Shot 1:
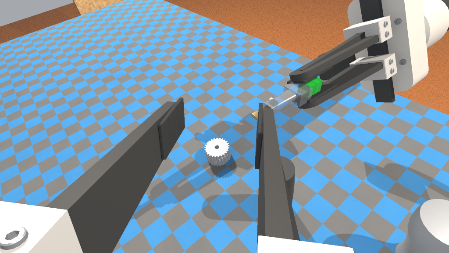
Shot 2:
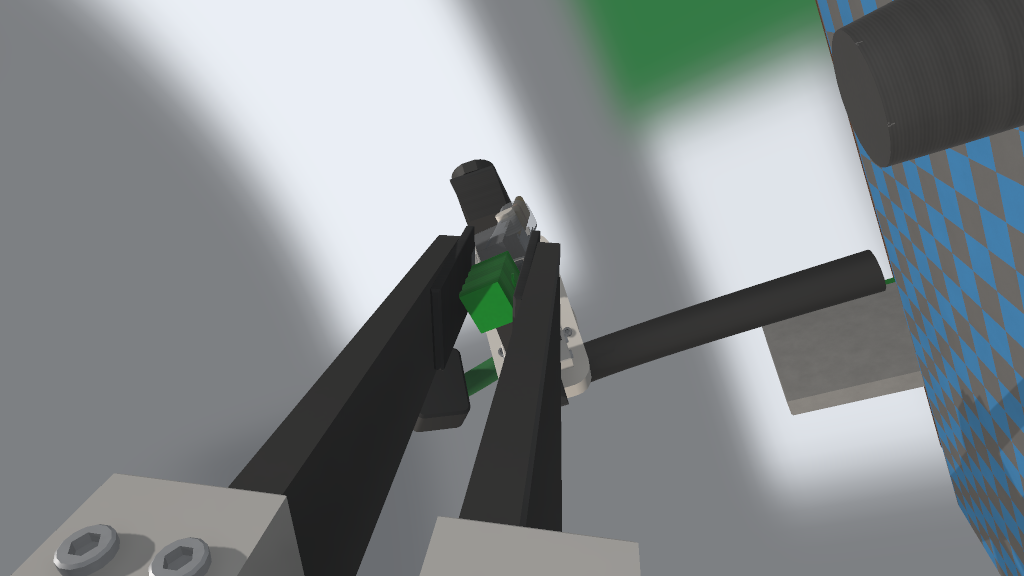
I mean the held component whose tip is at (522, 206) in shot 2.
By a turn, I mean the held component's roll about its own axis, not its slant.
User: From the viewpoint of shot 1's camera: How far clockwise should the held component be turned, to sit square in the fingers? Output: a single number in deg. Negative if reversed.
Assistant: -29
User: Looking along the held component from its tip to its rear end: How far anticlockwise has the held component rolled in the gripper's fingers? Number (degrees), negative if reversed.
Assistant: -29
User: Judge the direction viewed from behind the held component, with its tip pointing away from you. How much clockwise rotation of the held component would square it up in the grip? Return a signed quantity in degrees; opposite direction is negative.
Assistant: 29
